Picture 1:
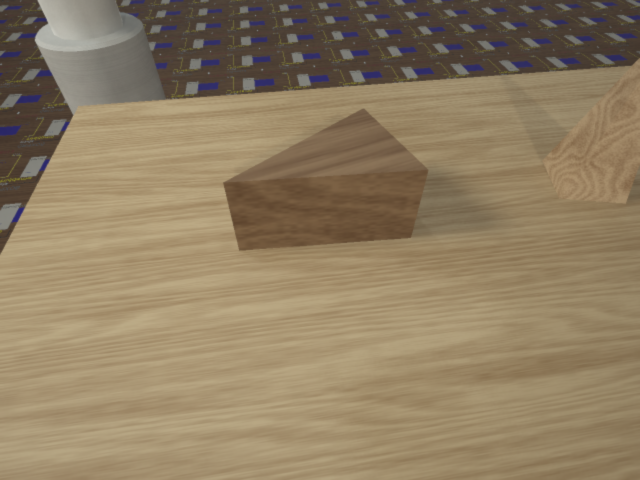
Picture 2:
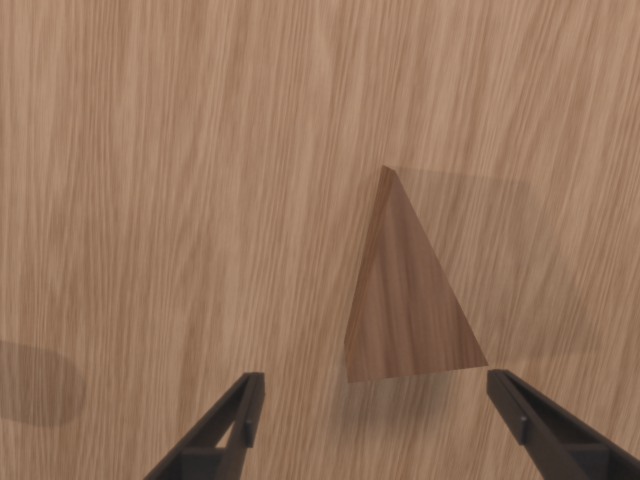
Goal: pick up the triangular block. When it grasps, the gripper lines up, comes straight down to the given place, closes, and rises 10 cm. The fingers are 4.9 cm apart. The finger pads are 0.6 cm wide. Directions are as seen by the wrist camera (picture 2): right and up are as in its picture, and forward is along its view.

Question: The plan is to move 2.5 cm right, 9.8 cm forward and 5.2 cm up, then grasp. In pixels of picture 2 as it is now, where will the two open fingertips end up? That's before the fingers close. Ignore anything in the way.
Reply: [351, 191] and [469, 189]

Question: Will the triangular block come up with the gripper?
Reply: Yes.

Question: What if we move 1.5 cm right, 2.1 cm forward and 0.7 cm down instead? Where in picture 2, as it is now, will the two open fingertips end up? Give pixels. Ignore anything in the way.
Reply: [331, 385] and [518, 383]

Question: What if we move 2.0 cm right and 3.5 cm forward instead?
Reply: [345, 349] and [513, 346]
